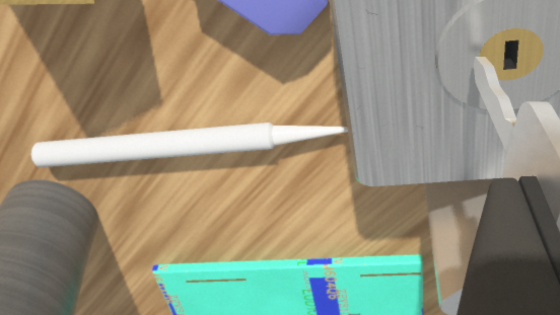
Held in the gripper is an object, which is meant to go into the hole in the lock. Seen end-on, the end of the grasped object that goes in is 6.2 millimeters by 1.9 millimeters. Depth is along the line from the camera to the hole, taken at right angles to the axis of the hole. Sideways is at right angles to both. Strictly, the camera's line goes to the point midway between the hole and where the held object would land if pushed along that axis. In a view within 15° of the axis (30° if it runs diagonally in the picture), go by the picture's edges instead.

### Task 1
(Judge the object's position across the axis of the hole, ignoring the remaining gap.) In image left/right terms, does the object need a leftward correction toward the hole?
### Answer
No

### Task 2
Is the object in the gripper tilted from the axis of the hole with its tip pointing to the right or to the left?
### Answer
Left

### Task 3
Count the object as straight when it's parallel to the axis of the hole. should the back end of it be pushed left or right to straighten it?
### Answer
left

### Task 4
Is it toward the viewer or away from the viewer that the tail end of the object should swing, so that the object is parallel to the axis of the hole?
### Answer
Away

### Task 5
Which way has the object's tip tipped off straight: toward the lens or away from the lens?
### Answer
Away from the lens, by 2°.

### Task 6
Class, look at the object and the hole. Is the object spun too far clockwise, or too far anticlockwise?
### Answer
clockwise

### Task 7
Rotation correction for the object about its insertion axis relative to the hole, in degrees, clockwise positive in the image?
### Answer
-9
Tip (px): (479, 60)
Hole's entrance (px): (510, 55)
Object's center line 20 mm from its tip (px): (508, 121)
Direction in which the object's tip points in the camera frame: [-0.01, -0.61, 0.80]
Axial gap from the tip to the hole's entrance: 2 mm
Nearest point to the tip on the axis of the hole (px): (513, 61)
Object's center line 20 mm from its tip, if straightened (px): (497, 128)
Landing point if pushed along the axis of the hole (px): (477, 54)
